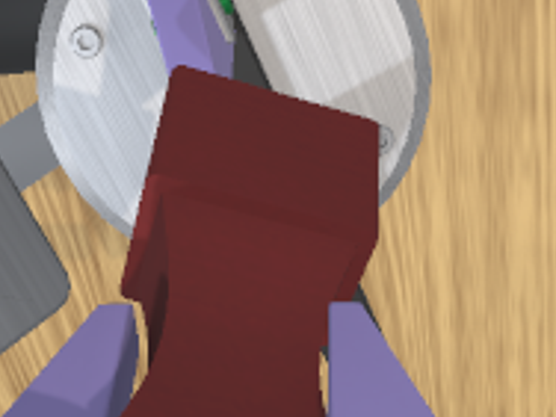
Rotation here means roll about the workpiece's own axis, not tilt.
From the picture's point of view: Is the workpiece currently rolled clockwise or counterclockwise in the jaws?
Clockwise
